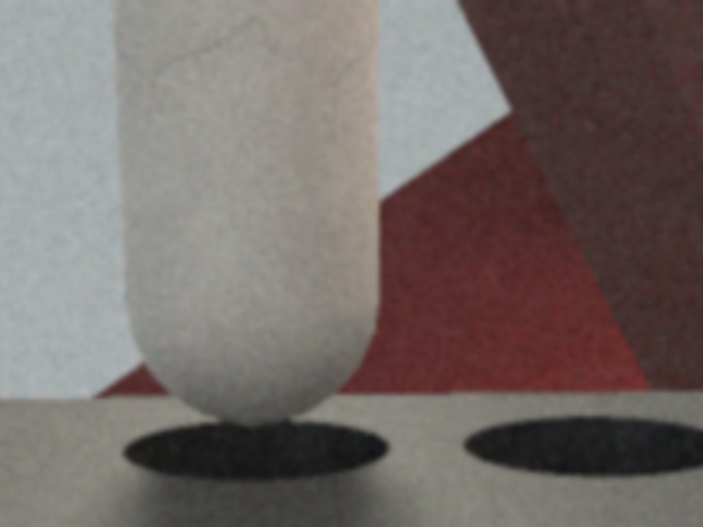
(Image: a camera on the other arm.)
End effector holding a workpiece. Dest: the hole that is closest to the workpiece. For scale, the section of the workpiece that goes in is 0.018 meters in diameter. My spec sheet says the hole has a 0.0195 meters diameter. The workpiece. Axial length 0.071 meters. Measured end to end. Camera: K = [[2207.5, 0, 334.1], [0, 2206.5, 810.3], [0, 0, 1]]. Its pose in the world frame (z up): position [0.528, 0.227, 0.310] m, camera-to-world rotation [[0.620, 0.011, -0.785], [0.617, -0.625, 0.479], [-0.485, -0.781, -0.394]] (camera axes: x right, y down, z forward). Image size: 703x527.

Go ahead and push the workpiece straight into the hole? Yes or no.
Yes. It's lined up and straight, so push it straight in.

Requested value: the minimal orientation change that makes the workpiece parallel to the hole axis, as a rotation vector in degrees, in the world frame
[0, 0, 0]

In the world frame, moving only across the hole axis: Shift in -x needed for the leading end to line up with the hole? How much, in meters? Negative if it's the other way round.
0.000

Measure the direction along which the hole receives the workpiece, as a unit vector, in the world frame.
[-0.28, -0.39, -0.88]
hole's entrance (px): (256, 448)
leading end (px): (255, 419)
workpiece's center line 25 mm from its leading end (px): (246, 56)
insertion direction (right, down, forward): [0.01, 0.92, 0.38]
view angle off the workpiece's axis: 78°
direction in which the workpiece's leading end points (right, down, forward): [0.01, 0.92, 0.38]
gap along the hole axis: 0.002 m
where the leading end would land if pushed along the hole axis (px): (255, 447)
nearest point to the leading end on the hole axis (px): (256, 421)
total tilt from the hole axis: 0°
